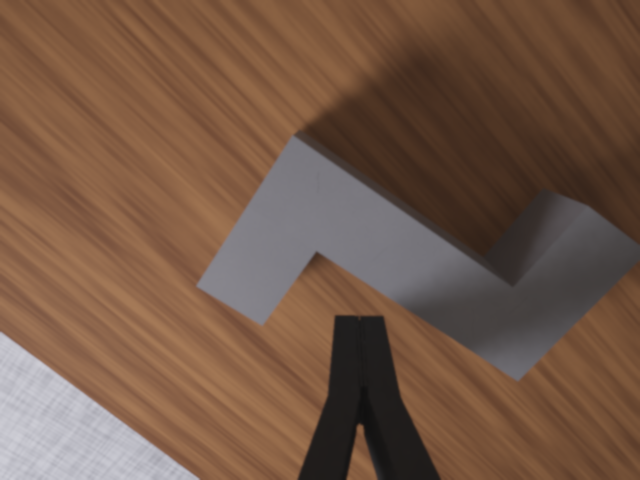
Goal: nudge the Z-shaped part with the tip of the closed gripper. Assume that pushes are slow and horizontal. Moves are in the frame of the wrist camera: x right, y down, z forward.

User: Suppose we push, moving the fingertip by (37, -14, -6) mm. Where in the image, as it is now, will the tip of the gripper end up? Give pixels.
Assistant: (470, 298)

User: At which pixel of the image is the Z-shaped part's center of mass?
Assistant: (407, 254)

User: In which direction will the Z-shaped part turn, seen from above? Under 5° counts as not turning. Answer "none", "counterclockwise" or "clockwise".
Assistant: counterclockwise
